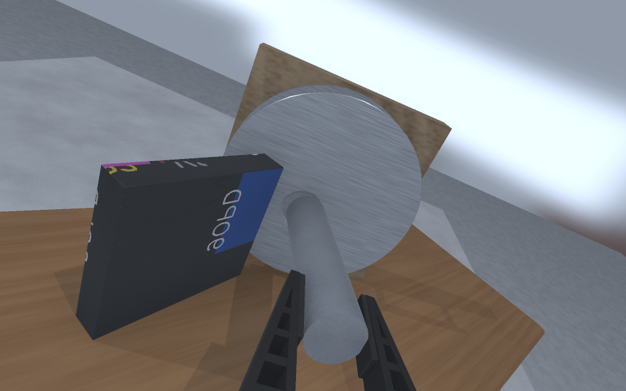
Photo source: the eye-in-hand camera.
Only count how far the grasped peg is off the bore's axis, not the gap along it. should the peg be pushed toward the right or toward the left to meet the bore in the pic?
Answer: toward the left
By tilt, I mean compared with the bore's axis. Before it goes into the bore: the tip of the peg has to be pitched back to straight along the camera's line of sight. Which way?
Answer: Toward the lens
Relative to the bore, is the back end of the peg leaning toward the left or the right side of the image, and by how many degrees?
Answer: Toward the right side, 7 degrees
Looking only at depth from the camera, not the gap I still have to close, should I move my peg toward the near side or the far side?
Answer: Toward the far side.
